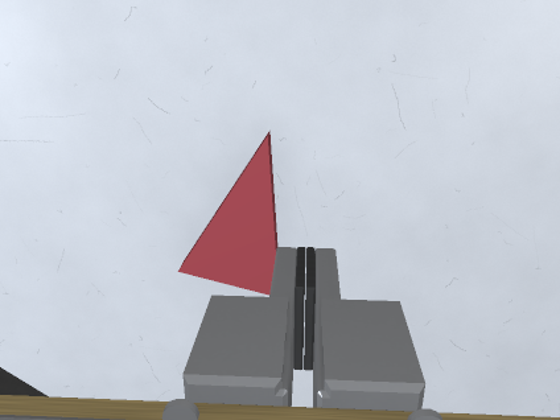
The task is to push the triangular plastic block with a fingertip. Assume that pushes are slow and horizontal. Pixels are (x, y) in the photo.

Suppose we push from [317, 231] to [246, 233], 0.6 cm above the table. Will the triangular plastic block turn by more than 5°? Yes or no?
No
